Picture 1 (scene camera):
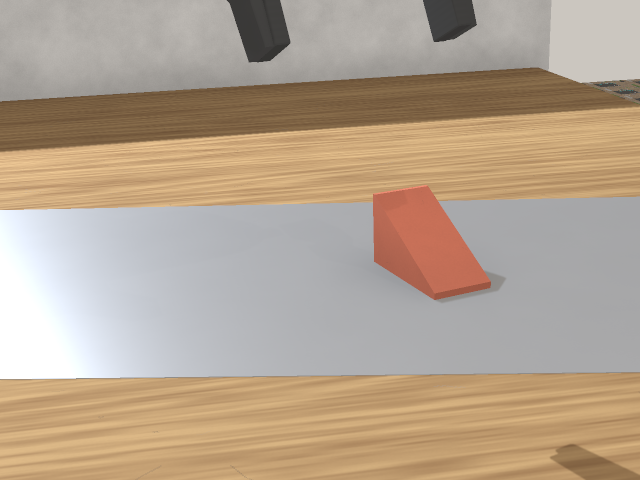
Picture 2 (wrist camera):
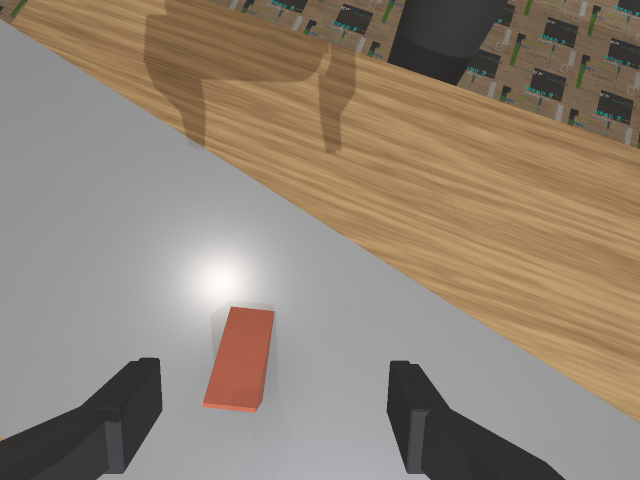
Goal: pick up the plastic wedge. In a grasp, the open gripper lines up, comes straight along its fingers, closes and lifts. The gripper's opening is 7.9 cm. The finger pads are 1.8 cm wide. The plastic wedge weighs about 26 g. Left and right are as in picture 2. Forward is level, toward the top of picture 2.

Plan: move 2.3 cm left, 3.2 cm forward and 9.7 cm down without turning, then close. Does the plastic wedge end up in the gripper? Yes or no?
Yes

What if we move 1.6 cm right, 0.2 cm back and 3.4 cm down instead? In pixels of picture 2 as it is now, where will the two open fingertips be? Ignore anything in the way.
(228, 378) and (407, 380)

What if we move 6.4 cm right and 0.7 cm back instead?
(346, 405) and (567, 407)

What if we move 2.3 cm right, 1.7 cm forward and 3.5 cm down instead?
(247, 333) and (418, 335)
